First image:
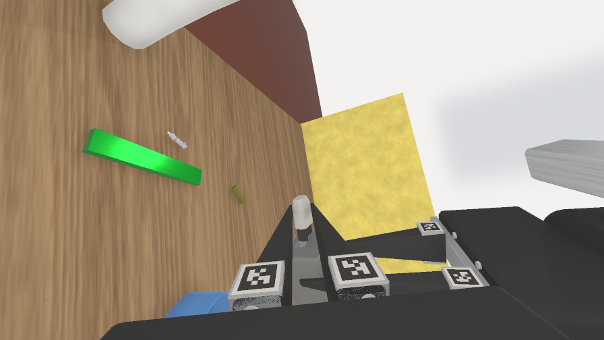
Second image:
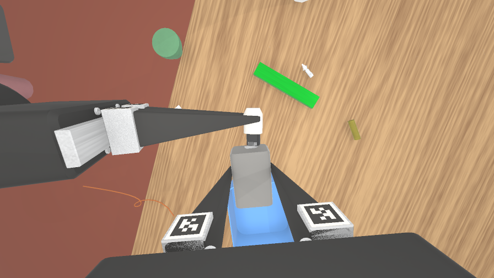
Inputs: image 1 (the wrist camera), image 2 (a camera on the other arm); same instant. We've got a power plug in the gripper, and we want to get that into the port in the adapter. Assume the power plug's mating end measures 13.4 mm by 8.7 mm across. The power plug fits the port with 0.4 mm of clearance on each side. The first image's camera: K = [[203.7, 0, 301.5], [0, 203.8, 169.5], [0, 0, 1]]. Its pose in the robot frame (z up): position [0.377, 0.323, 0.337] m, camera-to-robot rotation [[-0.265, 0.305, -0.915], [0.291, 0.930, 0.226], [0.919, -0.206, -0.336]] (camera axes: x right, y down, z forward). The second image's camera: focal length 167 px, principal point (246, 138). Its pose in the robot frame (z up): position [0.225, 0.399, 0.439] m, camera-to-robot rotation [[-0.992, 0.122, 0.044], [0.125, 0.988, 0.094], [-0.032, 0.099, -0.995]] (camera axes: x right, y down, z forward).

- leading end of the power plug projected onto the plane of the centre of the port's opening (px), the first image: (306, 241)
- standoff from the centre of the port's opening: 3.4 mm
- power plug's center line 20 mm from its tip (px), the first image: (303, 216)
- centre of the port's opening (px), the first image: (301, 242)
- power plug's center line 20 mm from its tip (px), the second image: (253, 125)
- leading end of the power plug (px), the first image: (306, 237)
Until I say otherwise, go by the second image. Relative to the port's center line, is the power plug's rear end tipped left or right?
right
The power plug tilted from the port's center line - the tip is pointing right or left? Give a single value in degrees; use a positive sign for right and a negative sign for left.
-4
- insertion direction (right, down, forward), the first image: [0.13, 0.96, 0.24]
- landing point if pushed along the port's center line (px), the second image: (253, 148)
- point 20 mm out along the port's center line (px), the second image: (249, 128)
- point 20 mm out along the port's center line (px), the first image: (298, 222)
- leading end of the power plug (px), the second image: (253, 144)
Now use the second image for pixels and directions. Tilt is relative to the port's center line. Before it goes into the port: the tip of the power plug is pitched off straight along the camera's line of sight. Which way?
Toward the lens
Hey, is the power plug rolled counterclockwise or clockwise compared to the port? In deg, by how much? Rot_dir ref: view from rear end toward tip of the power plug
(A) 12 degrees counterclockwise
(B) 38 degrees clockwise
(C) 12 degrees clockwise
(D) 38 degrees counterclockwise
C
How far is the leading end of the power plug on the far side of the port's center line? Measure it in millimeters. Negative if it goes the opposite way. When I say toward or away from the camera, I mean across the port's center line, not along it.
-4.4
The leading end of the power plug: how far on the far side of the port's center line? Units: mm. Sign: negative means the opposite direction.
-4.4
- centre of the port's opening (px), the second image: (251, 146)
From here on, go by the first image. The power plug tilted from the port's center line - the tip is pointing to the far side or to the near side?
near side
